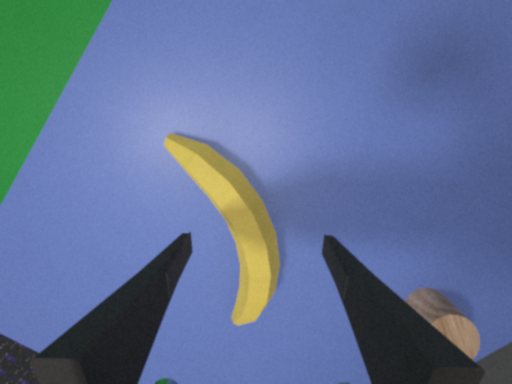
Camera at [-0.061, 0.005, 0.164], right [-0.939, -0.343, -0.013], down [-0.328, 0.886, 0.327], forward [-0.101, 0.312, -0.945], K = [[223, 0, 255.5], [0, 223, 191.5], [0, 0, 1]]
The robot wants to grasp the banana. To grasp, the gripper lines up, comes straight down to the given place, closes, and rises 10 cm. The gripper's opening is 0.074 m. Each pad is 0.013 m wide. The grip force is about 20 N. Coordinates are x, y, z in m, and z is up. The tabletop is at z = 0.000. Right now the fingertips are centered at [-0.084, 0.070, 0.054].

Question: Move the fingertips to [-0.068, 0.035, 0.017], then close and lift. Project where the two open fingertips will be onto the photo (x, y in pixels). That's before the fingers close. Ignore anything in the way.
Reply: [198, 161] and [309, 163]

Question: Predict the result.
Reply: A finger hits the banana on the way in.

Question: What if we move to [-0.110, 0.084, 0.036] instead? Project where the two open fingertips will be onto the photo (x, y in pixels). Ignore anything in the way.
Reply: [232, 256] and [342, 258]

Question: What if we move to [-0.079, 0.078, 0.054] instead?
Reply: [180, 250] and [309, 252]

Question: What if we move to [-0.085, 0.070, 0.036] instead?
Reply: [201, 227] and [316, 228]
